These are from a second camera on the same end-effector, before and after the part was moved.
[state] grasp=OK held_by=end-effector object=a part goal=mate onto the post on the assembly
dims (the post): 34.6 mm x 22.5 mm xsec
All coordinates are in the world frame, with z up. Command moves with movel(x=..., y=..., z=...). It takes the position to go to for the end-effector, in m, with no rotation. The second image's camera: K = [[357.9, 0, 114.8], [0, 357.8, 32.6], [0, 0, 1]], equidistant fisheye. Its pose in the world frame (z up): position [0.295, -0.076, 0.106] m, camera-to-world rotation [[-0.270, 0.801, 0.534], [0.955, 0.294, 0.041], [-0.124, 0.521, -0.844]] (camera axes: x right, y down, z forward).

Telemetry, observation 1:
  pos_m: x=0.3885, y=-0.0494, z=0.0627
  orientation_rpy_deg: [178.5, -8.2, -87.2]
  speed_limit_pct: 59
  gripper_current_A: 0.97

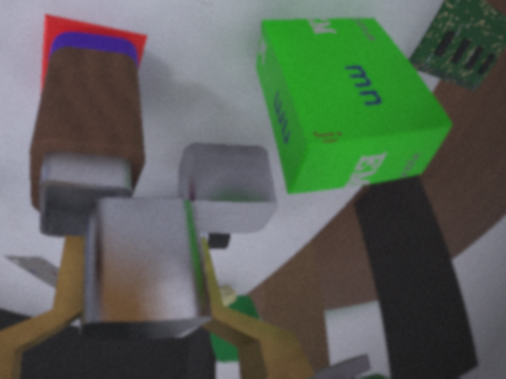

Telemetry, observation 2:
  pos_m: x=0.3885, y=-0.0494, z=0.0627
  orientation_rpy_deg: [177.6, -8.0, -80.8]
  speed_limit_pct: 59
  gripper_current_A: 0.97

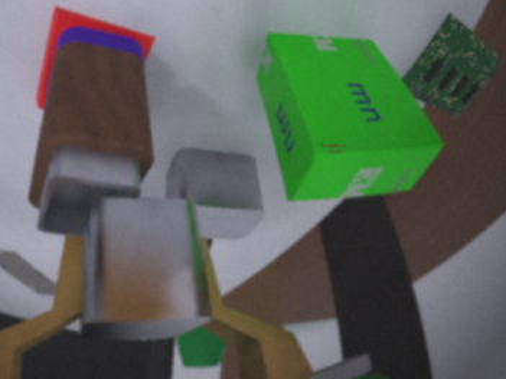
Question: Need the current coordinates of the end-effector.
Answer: x=0.3885, y=-0.0494, z=0.0627
